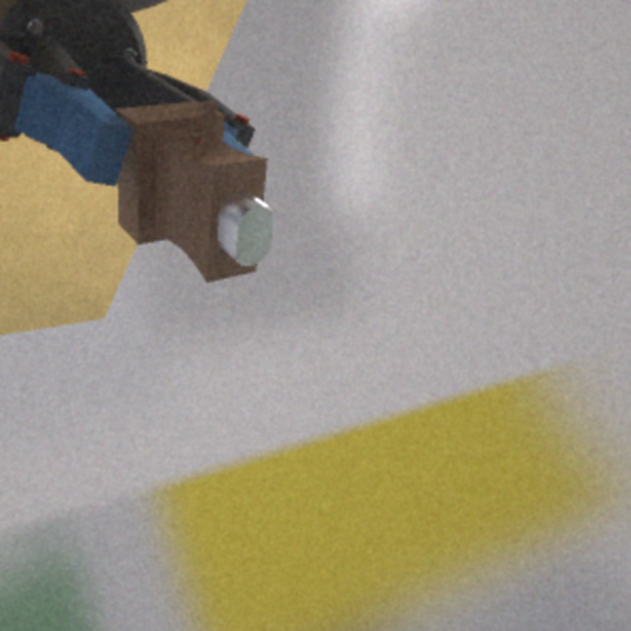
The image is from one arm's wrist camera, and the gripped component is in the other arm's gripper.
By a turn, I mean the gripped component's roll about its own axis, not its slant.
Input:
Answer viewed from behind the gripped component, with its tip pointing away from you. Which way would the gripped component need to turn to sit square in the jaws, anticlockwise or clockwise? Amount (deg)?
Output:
anticlockwise, 18°
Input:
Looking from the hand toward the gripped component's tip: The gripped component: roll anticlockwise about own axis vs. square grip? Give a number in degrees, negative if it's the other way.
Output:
-18
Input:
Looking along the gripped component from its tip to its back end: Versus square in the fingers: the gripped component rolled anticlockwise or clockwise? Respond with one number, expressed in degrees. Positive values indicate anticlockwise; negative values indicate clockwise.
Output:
18
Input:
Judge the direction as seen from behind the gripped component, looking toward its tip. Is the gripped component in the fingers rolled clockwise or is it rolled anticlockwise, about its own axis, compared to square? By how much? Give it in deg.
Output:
clockwise, 18°
